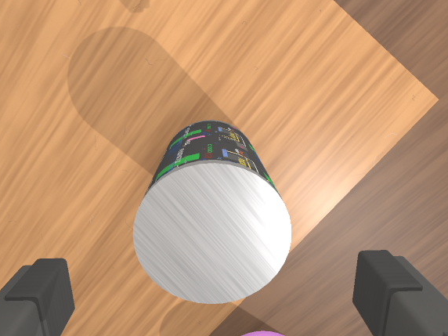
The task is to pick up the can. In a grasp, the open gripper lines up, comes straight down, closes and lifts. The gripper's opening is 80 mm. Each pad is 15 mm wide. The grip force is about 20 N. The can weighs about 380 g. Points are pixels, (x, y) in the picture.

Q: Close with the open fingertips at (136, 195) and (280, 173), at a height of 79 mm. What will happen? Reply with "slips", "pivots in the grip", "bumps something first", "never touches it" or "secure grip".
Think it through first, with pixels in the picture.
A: Way in: clear.
The fingers overlap it by 31 mm from their tips.
Width at the pads: 71 mm
Once gripped, the pads press on it about 15° from head-on.
Weight: about 380 g
Center of mass: (210, 192), 15 mm horizontally from the middle of where it's gripped
The pads can hold that.
Answer: secure grip
